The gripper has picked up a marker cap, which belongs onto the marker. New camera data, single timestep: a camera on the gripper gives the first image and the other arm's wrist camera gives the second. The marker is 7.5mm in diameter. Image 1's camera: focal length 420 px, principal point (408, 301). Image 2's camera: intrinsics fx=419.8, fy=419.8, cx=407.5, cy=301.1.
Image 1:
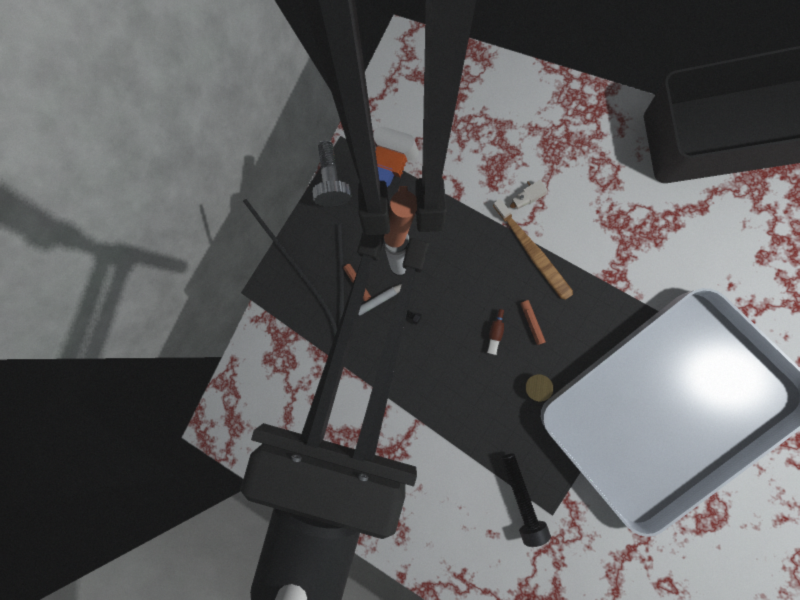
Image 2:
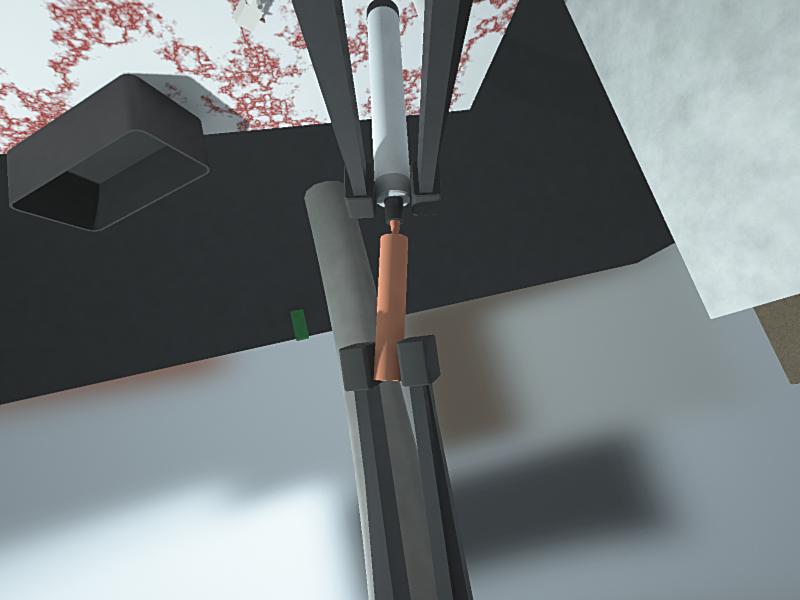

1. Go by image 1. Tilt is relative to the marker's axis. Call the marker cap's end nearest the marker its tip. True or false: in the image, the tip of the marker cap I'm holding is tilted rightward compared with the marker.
False

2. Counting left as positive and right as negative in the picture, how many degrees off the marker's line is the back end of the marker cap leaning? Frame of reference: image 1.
-6°

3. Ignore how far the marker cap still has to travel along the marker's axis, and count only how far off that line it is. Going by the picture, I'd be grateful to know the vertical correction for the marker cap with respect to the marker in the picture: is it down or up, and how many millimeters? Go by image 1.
Up, 2.7 mm

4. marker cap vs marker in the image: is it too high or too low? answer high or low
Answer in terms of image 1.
low
